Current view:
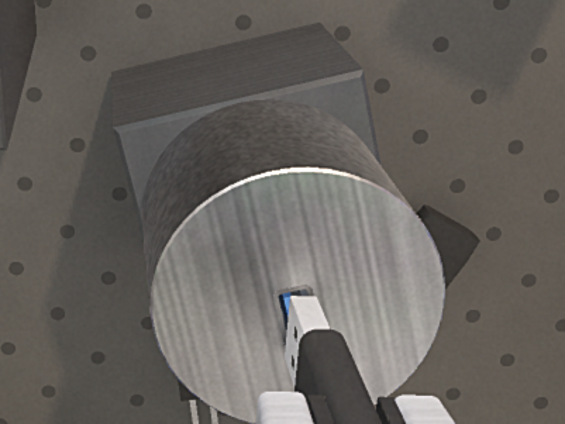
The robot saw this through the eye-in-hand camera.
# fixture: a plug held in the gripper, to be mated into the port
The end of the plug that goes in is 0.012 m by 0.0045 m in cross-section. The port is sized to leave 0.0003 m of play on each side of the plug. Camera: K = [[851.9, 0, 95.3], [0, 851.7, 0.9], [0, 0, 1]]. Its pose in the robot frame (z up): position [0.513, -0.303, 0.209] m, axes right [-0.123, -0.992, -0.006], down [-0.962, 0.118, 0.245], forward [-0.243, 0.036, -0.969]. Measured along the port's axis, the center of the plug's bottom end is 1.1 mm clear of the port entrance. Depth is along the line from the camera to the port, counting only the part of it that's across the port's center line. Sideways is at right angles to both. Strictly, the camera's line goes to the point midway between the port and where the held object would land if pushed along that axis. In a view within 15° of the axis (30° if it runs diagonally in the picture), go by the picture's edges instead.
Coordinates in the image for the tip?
[300, 327]

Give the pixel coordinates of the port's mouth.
[299, 323]

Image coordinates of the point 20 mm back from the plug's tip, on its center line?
[331, 411]

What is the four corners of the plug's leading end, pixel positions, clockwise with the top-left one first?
[289, 295], [316, 295], [310, 358], [284, 357]

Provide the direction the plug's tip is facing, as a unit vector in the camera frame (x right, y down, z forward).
[0.01, -0.24, 0.97]

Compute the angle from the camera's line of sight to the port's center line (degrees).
36.7°

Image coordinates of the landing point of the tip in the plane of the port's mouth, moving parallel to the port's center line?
[298, 323]

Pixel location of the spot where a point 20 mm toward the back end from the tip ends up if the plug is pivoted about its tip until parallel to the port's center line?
[331, 411]

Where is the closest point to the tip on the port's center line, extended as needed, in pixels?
[300, 326]

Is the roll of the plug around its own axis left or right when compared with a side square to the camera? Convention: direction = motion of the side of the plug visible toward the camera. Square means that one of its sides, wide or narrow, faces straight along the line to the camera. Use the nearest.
Right

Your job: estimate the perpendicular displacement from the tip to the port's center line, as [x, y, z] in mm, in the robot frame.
[0.0, -0.1, 0.0]

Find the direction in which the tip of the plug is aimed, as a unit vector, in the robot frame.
[-0.01, 0.00, -1.00]

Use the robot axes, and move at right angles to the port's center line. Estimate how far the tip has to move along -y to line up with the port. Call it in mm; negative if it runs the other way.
0.1

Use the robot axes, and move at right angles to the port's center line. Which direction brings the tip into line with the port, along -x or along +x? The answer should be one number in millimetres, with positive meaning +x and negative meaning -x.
0.0

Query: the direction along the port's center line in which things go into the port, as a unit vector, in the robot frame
[0.00, 0.00, -1.00]

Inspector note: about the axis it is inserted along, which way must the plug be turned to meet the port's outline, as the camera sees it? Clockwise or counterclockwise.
counterclockwise

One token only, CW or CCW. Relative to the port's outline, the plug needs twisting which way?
CCW
